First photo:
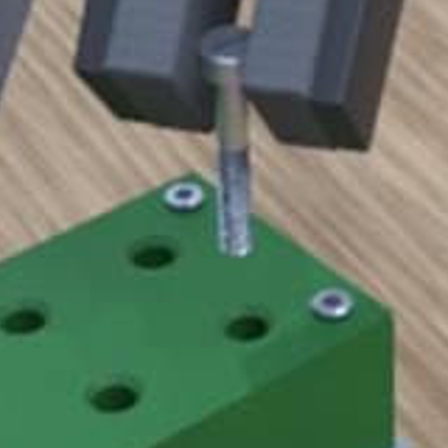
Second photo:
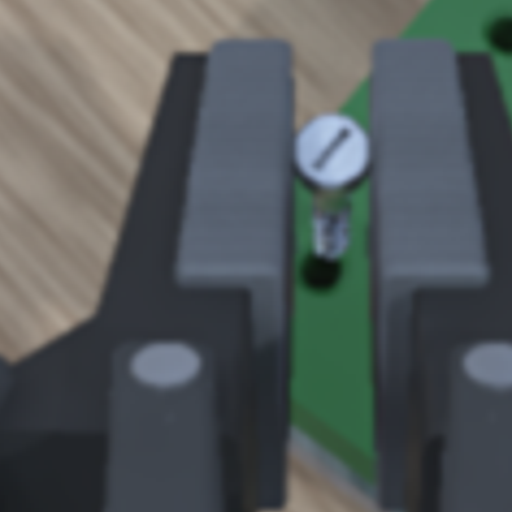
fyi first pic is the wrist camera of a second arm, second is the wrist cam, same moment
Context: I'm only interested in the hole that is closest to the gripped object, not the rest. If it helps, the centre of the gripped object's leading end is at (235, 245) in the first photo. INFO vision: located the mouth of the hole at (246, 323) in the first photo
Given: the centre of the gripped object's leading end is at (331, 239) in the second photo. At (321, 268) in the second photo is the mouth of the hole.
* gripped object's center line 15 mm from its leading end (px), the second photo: (331, 198)
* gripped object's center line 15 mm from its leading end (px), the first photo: (233, 145)
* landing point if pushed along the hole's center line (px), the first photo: (239, 324)
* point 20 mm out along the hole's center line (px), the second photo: (326, 223)

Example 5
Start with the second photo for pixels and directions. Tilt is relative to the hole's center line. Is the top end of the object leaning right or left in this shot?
Left.

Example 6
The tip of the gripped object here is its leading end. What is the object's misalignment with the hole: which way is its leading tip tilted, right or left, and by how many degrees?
Right, 2 degrees

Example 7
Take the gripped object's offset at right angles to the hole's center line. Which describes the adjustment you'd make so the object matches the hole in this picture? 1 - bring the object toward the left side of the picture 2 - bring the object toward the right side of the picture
1
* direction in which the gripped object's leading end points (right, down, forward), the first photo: [-0.05, 0.87, 0.50]
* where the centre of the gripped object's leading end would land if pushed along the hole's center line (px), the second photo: (328, 265)
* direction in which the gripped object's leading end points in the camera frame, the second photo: [0.00, 0.30, 0.95]

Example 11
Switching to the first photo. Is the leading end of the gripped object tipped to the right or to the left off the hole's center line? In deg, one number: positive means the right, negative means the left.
-1

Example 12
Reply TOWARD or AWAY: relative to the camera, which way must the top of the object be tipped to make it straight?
AWAY
